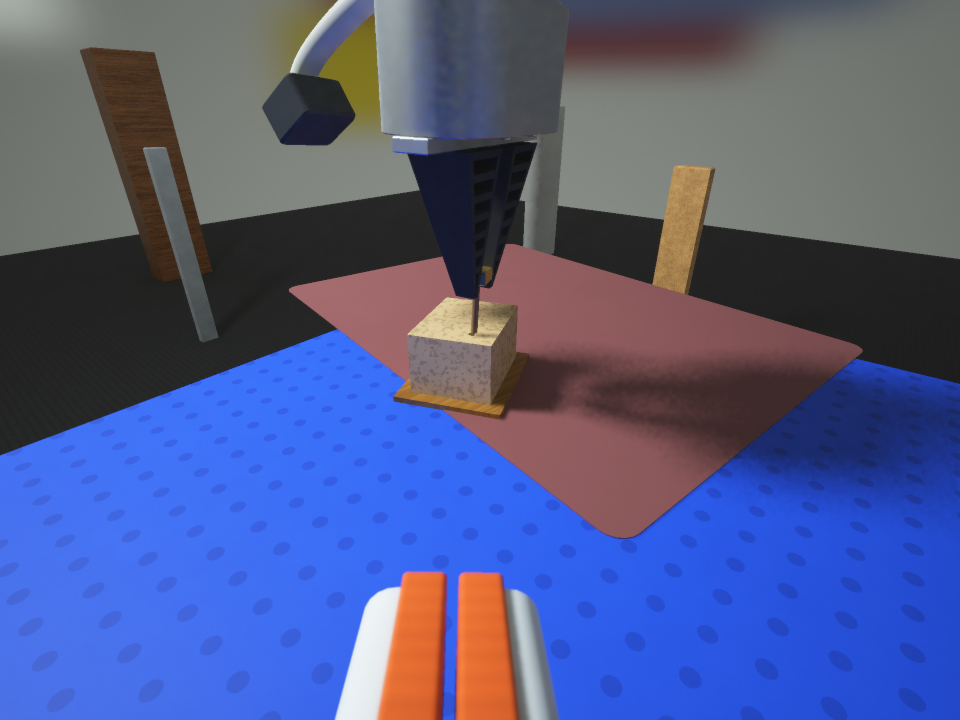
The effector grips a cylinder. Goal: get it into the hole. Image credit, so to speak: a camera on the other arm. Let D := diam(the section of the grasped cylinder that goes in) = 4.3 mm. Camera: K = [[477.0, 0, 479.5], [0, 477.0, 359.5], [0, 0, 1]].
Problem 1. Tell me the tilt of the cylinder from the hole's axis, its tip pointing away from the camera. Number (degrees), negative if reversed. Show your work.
Tip at (474, 332)
20 mm back along its center line: (475, 301)
If it were straight, that would be at (473, 301)
The difference has a component of 0.1 px toward the camera
At about 0.6 px/mm, that's 0.1 / 0.6 = 0.2 mm
Its rear end leans asin(0.2 / 20) = 1° that way, so its tip points away from the camera
=> 1

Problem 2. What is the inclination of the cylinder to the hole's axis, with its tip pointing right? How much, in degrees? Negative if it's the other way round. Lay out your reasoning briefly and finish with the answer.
Tip at (474, 332)
20 mm back along its center line: (475, 301)
If it were straight, that would be at (473, 301)
The difference has a component of 1.7 px right
At about 1.7 px/mm, that's 1.7 / 1.7 = 1.0 mm
Its rear end leans asin(1.0 / 20) = 3° that way, so its tip points left
=> -3

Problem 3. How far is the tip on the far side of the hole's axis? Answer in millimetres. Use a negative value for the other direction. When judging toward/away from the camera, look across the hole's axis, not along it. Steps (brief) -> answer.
Tip at (474, 332), hole at (472, 334)
Gap along the axis ≈ 2.0 mm
Pushed straight in, it lands at (474, 335)
Its miss has a component of 1.0 px toward the camera
Scale that way ≈ 0.68 px/mm
Offset = 1.0 / 0.68 = 1.5 mm
=> -1.5
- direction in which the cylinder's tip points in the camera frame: [-0.05, 0.88, 0.47]
